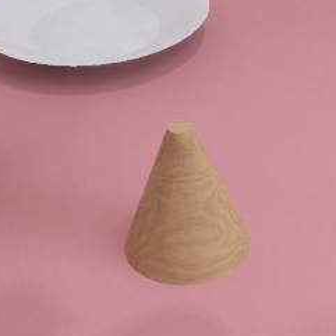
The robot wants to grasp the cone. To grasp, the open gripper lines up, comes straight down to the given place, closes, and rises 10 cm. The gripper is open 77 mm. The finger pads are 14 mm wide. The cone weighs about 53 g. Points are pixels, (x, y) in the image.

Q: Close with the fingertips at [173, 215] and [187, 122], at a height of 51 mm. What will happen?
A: It's held firmly, and lifts cleanly.
